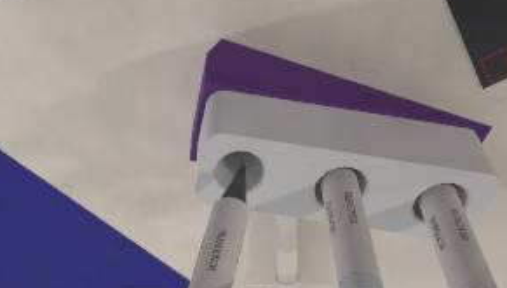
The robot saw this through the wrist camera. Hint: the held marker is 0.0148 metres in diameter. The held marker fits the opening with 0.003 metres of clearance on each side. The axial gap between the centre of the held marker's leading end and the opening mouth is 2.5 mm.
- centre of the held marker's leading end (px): (243, 166)
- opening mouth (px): (239, 173)
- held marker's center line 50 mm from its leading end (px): (218, 258)
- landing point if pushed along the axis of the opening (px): (243, 162)
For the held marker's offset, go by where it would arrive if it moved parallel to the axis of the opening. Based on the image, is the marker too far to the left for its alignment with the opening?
No
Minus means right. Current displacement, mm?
-1.7 mm
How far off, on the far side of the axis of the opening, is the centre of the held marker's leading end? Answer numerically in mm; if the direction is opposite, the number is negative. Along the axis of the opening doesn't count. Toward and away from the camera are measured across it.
-5.3
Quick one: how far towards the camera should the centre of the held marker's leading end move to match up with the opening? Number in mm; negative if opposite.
-5.3
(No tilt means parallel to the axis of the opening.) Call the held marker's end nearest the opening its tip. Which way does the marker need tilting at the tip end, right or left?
Left
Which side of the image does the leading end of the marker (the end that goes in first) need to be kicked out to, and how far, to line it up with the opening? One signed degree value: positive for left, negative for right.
12°
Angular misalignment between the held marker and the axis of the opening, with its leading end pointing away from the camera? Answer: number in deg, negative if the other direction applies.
-7
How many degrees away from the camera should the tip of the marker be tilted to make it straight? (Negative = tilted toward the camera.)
7°
